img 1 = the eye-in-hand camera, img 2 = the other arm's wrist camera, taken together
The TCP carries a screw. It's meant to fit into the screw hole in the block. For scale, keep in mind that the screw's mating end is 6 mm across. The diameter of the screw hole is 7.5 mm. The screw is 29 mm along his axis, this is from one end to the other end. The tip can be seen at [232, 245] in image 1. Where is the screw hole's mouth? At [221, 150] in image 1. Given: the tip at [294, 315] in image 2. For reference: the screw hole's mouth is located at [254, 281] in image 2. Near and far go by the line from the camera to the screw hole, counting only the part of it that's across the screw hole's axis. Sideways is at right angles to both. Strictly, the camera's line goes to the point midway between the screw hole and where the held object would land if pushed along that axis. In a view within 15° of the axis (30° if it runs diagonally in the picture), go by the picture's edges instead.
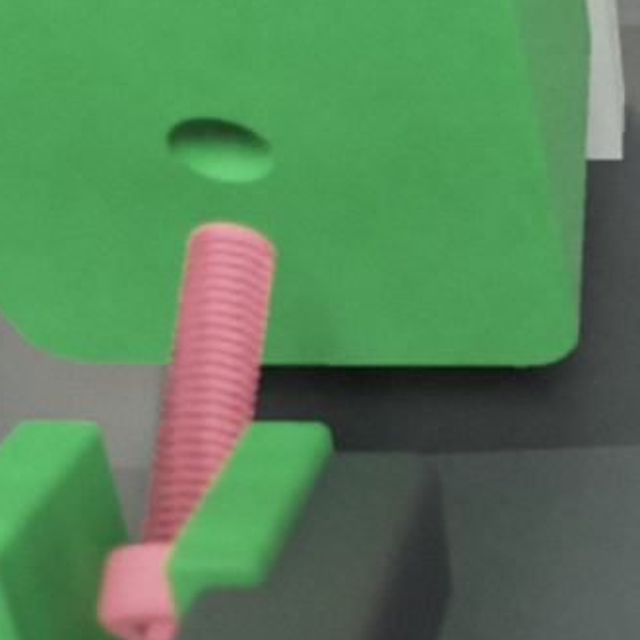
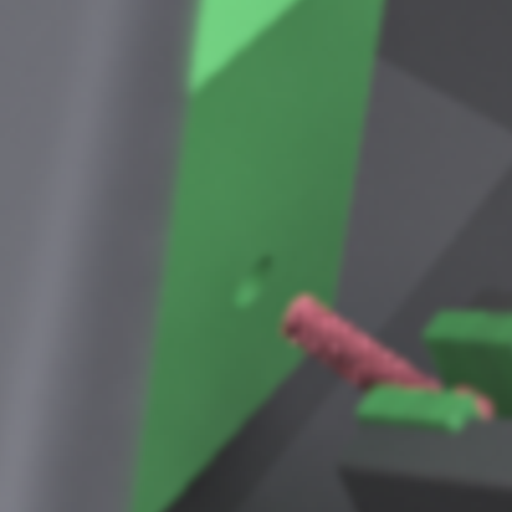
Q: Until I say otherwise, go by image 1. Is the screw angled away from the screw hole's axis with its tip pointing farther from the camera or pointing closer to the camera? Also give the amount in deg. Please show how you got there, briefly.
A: If it were straight, the screw would be seen about 59° from end-on
It's seen about 59° from end-on
Its back end leans 59 - 59 = 0°
So: 0°
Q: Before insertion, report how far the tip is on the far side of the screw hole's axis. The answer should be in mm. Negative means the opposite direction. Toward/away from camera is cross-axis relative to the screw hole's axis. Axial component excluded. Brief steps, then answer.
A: Image 1: tip at [232, 245], screw hole at [221, 150]
Image 2: tip at [294, 315], screw hole at [254, 281]
Let g be the gap along the axis, d the offset away from image 1's camera, and s the offset to the right in image 1
s ≈ 1.7 mm
In image 1 it looks 6.4 mm out along the axis: 0.83 g + 0.56 d - 0.01 s = 6.4
In image 2 it looks 0.6 mm across the axis (down is positive): 0.83 d - 0.55 s = 0.6
Solving: g = 6.5 mm, d = 1.8 mm
So: 1.8
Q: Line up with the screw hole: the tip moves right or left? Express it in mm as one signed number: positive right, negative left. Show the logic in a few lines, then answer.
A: Tip at [232, 245], screw hole at [221, 150]
Gap along the axis ≈ 6.5 mm
Pushed straight in, it lands at [243, 170]
Its miss has a component of 25.1 px right
Scale that way ≈ 14.78 px/mm
Offset = 25.1 / 14.78 = 1.7 mm
So: -1.7
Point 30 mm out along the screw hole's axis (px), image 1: [160, 540]
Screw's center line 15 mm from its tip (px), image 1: [204, 435]
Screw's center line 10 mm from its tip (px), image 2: [354, 357]
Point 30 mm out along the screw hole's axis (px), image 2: [437, 408]
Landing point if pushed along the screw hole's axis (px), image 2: [256, 289]
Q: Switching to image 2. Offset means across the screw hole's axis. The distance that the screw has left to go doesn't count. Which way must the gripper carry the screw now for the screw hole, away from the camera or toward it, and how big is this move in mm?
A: Toward the camera, 2.4 mm.
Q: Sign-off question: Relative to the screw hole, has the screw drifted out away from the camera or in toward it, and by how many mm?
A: Out away from the camera, 2.4 mm
